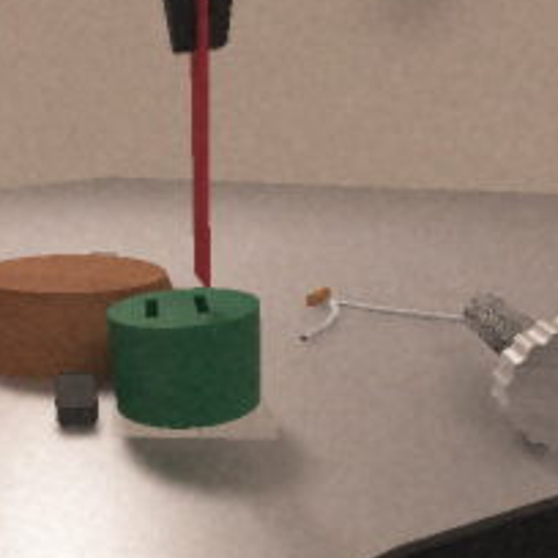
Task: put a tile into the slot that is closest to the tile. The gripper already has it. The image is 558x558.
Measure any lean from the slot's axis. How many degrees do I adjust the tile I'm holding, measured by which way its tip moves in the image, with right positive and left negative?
2°

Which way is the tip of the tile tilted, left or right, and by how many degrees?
Left, 2 degrees

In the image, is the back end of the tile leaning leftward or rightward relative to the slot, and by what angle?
Rightward, 2°
